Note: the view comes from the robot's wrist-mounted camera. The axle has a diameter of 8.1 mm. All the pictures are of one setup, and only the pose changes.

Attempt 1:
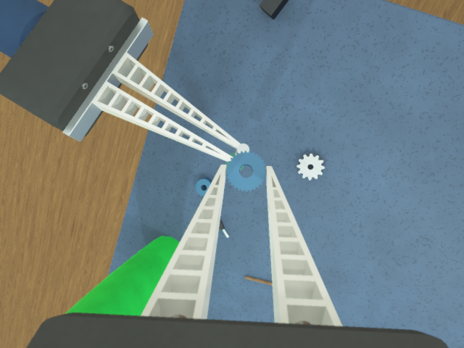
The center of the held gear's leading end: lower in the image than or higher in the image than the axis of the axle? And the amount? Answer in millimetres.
lower, 16 mm

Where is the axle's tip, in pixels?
(243, 149)

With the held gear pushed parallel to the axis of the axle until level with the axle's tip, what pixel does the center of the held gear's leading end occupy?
(244, 172)

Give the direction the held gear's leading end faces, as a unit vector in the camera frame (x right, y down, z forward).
[0.03, 0.01, 1.00]

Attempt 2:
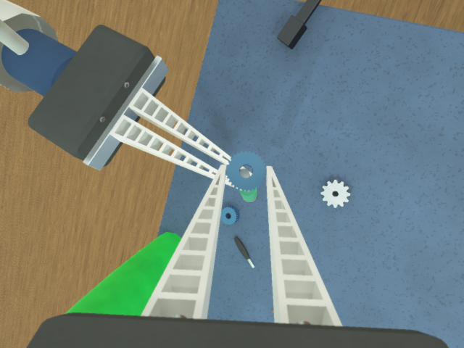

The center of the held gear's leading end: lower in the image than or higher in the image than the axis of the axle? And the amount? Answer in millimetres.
0 mm

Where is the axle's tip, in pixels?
(243, 174)

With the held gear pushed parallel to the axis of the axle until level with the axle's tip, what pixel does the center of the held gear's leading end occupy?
(246, 174)

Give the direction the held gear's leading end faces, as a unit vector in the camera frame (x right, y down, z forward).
[0.03, 0.01, 1.00]

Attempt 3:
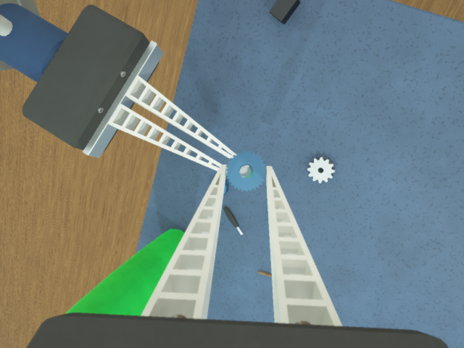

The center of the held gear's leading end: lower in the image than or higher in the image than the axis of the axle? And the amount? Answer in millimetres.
lower, 1 mm

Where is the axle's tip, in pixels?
(244, 170)

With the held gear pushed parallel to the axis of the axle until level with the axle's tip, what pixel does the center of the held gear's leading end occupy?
(245, 172)

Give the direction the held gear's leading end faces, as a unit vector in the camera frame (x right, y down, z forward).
[0.03, 0.01, 1.00]

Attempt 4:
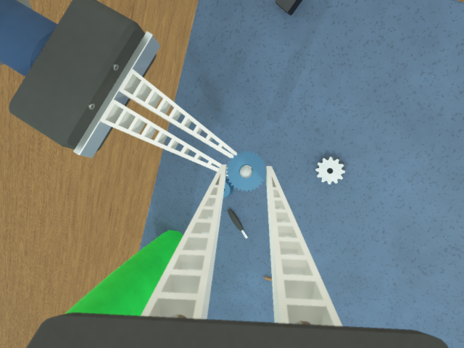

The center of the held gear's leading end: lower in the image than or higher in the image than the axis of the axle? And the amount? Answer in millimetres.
0 mm

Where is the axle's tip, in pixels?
(246, 171)

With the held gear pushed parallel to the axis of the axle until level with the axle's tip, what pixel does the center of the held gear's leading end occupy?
(246, 171)

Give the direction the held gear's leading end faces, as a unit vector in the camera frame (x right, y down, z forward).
[0.03, 0.01, 1.00]

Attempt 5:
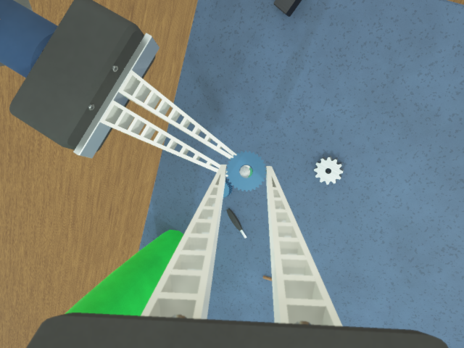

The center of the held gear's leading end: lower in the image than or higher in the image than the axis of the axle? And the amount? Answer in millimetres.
0 mm

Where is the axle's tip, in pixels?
(244, 172)

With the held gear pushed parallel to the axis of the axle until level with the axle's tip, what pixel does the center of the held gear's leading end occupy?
(246, 171)

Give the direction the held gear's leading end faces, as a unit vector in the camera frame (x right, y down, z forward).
[0.03, 0.01, 1.00]

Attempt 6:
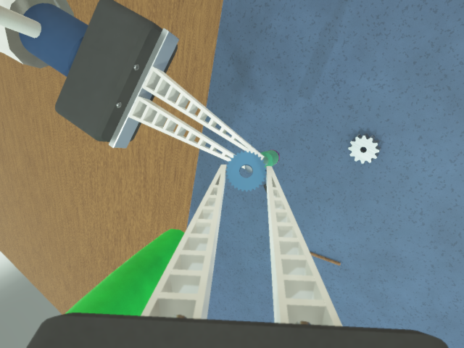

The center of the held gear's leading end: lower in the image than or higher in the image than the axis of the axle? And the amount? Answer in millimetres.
lower, 2 mm

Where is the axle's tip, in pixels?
(250, 166)

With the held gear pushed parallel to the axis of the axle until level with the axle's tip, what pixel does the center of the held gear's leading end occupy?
(250, 169)

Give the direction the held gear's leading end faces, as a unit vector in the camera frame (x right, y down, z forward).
[0.03, 0.01, 1.00]

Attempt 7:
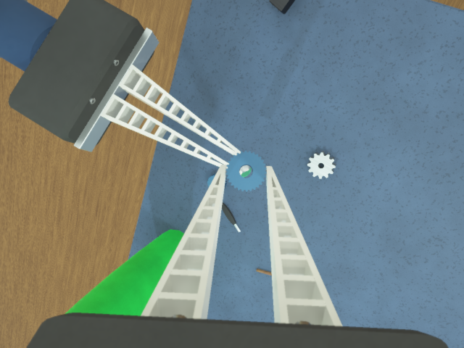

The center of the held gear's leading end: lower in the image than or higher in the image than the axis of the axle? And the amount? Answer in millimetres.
lower, 5 mm

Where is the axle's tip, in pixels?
(245, 165)

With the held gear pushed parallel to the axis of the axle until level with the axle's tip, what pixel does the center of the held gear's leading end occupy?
(245, 172)

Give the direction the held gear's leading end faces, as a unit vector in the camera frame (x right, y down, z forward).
[0.03, 0.01, 1.00]

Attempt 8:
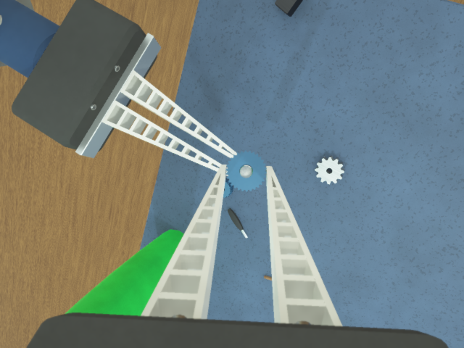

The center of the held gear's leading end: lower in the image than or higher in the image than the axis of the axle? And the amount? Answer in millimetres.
0 mm

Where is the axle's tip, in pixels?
(246, 171)

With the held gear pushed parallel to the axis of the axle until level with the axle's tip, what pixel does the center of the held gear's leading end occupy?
(246, 171)

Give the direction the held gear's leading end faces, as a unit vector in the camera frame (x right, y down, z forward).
[0.03, 0.02, 1.00]
